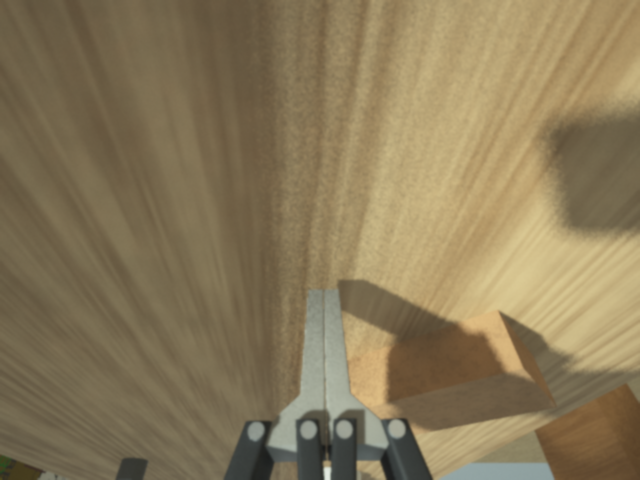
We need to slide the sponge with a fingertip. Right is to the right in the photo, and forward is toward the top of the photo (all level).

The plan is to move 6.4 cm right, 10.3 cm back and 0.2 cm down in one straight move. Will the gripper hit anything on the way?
Yes

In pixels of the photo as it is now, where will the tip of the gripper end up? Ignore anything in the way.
(420, 388)

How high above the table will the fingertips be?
1.0 cm
